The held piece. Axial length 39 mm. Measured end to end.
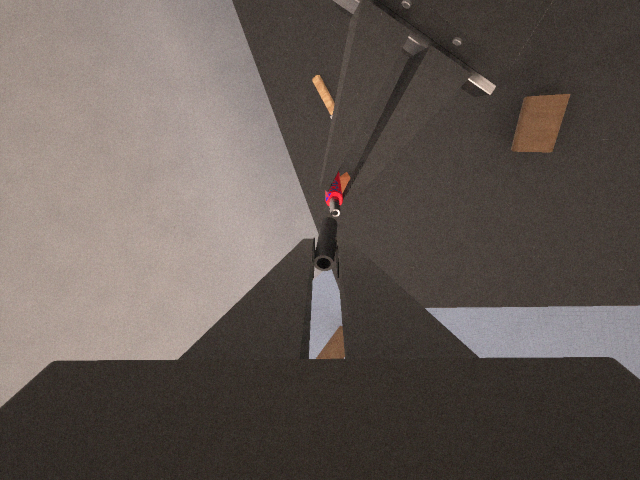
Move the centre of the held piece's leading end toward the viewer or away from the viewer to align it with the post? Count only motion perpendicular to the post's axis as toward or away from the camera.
Toward
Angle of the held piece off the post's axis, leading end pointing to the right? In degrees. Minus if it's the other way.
5
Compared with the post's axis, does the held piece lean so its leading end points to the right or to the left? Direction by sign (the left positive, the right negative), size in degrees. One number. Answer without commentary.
-5
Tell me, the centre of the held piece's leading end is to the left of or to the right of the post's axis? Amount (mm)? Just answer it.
4.5 mm left
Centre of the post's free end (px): (335, 213)
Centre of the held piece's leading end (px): (329, 224)
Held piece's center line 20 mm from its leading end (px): (326, 242)
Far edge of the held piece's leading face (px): (329, 231)
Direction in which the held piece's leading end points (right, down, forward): [0.10, -0.58, 0.81]
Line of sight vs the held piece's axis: 32°
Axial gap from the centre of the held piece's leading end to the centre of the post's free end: 3.8 mm
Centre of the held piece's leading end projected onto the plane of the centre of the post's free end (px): (329, 221)
